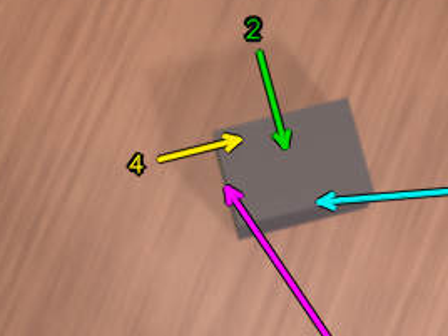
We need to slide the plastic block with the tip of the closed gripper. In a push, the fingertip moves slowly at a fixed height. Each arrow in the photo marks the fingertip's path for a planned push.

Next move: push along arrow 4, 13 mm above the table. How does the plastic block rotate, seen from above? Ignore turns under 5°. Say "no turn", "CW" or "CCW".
CW

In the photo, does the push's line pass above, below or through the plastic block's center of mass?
Above it

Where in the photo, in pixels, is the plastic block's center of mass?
[292, 170]

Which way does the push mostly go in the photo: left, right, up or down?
right

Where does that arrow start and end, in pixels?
From [159, 159] to [239, 139]
